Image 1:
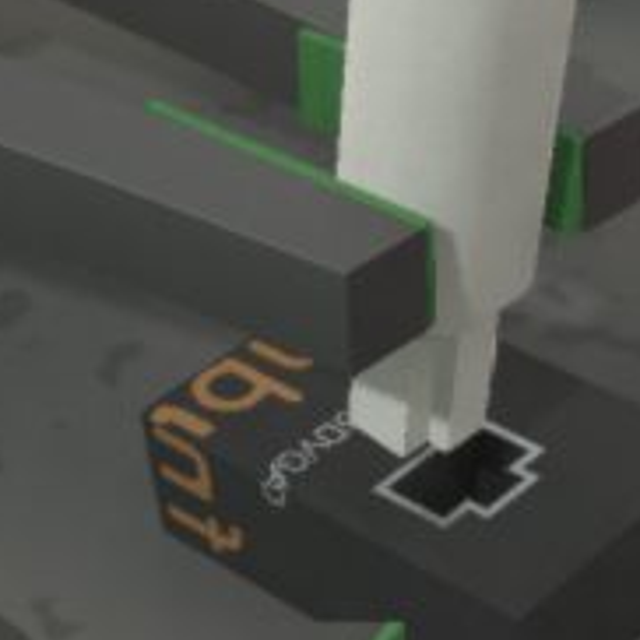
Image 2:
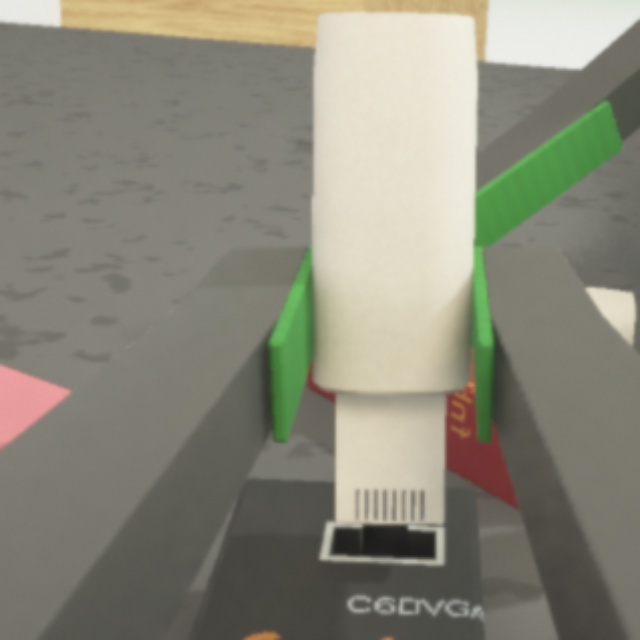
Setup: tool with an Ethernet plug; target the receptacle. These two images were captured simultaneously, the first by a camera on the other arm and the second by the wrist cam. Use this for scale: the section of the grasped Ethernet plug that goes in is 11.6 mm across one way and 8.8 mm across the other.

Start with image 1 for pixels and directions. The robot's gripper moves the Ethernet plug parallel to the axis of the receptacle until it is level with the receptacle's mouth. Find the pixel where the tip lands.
(423, 458)
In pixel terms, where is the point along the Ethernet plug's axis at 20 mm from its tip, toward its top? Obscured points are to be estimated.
(437, 233)
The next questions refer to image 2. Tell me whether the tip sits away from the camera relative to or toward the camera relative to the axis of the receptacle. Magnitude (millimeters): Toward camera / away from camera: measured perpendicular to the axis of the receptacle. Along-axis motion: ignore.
Toward, 3.7 mm
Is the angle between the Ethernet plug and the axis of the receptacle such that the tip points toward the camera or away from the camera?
Toward
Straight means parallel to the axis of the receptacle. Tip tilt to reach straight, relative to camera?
9° away from the camera.
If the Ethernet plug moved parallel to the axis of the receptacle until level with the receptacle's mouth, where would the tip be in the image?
(388, 559)
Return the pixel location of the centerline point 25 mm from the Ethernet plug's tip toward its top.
(393, 291)
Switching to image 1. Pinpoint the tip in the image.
(419, 410)
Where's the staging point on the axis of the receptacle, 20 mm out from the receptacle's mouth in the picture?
(446, 287)
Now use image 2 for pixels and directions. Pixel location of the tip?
(390, 515)
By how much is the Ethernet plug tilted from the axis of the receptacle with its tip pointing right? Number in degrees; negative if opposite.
+1
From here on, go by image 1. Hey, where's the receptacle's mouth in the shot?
(459, 469)
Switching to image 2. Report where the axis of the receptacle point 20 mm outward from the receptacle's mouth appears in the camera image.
(389, 380)
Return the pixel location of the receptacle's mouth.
(383, 543)
